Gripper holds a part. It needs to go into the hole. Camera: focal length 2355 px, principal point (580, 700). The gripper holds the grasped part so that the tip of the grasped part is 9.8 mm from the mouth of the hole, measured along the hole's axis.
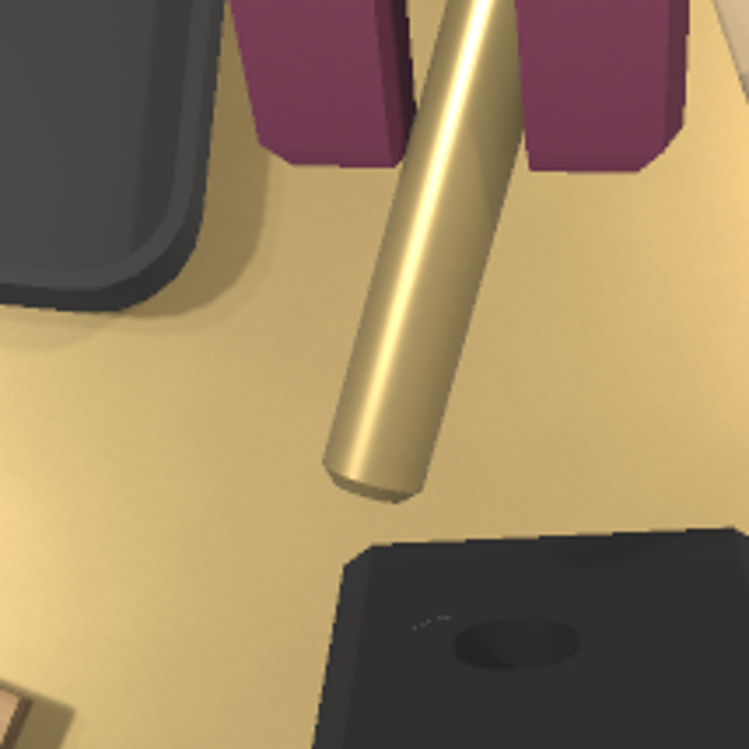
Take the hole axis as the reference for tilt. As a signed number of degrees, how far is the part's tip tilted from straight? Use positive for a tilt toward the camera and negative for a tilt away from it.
+9°
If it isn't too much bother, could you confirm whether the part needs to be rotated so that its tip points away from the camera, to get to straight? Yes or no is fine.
Yes
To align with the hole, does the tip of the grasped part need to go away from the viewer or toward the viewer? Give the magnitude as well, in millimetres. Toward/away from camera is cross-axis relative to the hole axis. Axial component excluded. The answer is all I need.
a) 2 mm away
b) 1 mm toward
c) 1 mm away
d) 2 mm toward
c
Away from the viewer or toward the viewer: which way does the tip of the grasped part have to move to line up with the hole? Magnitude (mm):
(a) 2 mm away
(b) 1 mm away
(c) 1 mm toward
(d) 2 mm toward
b
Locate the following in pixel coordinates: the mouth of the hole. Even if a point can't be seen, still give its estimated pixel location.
(516, 643)
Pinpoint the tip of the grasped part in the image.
(368, 491)
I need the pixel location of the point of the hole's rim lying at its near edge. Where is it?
(520, 670)
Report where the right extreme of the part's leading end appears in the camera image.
(402, 501)
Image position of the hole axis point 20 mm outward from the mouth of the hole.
(497, 293)
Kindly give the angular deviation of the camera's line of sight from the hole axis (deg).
67 deg
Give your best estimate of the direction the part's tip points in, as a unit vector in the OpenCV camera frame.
[-0.28, 0.93, 0.24]
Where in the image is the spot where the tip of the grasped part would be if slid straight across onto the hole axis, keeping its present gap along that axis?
(507, 478)
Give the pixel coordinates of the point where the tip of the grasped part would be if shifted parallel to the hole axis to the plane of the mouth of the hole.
(381, 658)
